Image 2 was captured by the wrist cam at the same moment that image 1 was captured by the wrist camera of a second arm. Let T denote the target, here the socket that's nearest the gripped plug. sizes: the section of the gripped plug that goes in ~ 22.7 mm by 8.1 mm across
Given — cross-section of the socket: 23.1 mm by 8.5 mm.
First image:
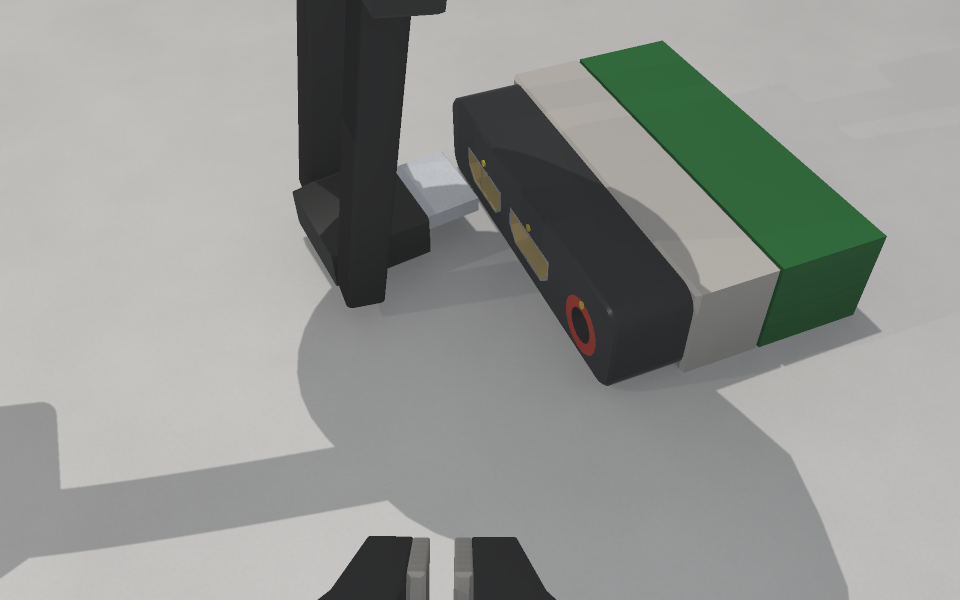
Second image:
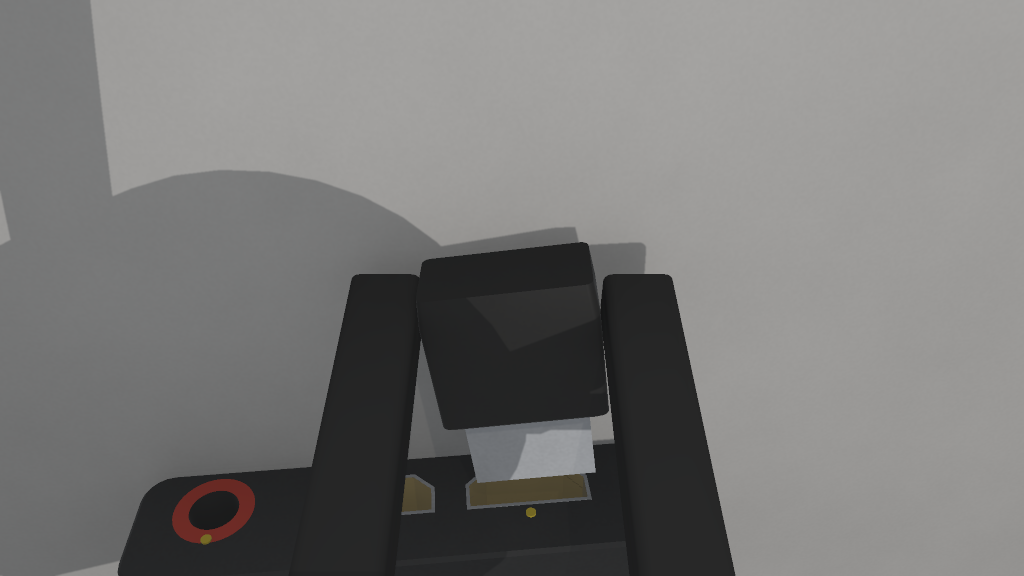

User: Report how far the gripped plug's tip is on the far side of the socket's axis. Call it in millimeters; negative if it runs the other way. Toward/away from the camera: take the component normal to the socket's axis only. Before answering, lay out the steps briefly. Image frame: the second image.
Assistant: The second image: tip at (535, 462), socket at (527, 484)
The first image: tip at (460, 183), socket at (484, 183)
Let g be the gap along the axis, d the offset away from the second image's camera, and s the offset to the right in the second image
s ≈ 1.7 mm
In the second image it looks 4.2 mm out along the axis: 0.65 g + 0.76 d - 0.01 s = 4.2
In the first image it looks 6.9 mm out along the axis: 0.96 g + 0.21 d + 0.21 s = 6.9
Solving: g = 6.9 mm, d = -0.3 mm
So: -0.3
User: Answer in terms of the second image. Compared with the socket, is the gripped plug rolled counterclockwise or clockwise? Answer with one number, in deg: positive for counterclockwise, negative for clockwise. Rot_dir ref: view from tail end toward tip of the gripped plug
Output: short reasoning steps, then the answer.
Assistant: Across its tip, its midline runs from (478, 467) to (594, 457)
Matched to the socket, that would run from (478, 472) to (593, 453)
So it's rolled about 5° clockwise
So: -5
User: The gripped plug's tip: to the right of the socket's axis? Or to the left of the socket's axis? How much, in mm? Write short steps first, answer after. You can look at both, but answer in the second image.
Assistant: Tip at (535, 462), socket at (527, 484)
Gap along the axis ≈ 6.9 mm
Pushed straight in, it lands at (535, 486)
Its miss has a component of 8.7 px right
Scale that way ≈ 5.01 px/mm
Offset = 8.7 / 5.01 = 1.7 mm
So: 1.7 mm right
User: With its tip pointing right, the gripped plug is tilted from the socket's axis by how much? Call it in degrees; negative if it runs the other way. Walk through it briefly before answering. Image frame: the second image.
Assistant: Tip at (535, 462)
30 mm back along its center line: (516, 342)
If it were straight, that would be at (536, 343)
The difference has a component of 20.7 px left
At about 5.77 px/mm, that's 20.7 / 5.77 = 3.6 mm
Its tail end leans asin(3.6 / 30) = 7° that way, so its tip points right
So: 7
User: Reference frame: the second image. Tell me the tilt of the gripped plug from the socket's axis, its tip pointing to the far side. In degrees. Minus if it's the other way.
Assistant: -1
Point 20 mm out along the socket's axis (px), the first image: (419, 200)
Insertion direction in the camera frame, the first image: [0.93, -0.28, 0.26]
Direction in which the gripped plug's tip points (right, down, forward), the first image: [0.87, -0.37, 0.31]
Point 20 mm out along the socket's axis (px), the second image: (526, 412)
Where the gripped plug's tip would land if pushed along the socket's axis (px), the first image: (482, 178)
